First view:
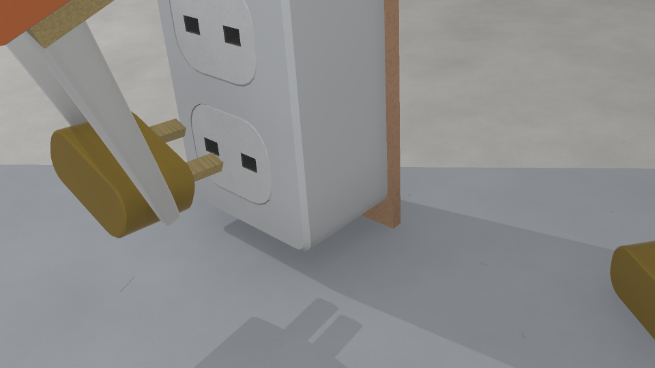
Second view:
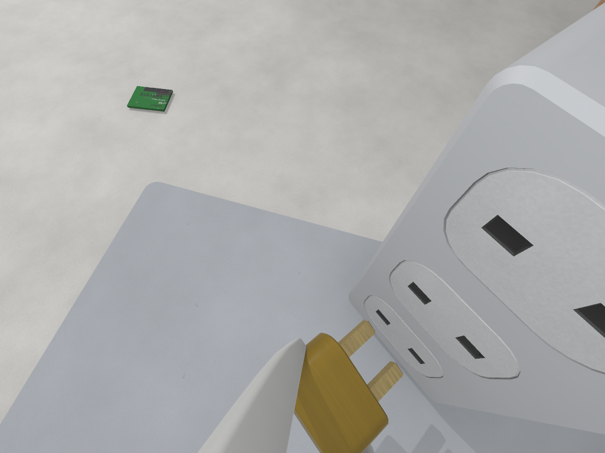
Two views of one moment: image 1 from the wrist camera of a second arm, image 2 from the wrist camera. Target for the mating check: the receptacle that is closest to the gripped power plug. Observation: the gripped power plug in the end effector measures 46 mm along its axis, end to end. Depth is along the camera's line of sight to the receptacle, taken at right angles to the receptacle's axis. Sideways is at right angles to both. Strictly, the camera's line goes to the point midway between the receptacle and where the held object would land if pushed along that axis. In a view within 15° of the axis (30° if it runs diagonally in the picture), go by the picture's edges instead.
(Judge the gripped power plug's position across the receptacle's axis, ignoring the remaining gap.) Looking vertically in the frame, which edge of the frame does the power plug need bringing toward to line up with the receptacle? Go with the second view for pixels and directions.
The bottom edge
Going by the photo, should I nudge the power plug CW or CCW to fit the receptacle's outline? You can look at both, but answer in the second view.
Nudge it 20.5° CCW.
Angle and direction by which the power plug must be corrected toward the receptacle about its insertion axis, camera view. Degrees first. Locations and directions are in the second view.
20.5° counterclockwise
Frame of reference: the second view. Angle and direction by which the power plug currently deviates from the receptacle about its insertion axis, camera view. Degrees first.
20.5° clockwise
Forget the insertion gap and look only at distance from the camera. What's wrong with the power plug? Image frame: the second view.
Too close to the camera.
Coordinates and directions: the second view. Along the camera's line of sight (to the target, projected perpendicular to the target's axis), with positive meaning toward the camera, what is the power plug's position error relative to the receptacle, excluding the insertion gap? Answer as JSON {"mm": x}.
{"mm": 9}
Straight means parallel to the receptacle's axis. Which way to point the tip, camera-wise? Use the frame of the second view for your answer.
Toward the camera.
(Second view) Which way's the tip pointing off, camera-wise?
Away from the camera.
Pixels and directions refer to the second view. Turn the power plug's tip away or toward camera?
toward
